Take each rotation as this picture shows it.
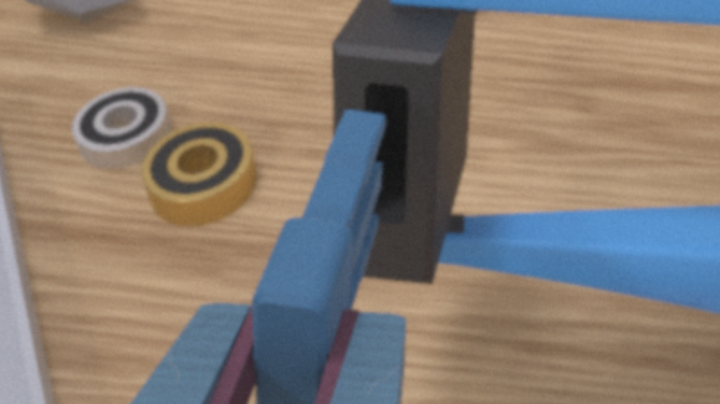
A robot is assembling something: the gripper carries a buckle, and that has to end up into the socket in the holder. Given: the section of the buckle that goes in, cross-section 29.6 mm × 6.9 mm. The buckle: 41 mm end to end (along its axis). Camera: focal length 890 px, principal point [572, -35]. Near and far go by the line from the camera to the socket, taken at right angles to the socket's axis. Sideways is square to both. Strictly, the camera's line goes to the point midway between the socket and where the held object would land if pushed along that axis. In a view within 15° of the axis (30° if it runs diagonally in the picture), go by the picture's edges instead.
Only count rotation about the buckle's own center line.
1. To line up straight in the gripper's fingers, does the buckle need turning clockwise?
No
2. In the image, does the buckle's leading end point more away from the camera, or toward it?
Away
